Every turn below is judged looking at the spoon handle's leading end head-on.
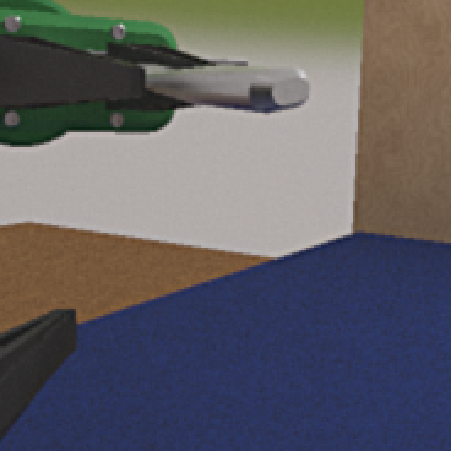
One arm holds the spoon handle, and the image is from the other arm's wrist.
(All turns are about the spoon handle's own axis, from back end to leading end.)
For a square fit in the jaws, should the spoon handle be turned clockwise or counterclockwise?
Clockwise
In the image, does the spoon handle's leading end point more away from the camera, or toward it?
Toward
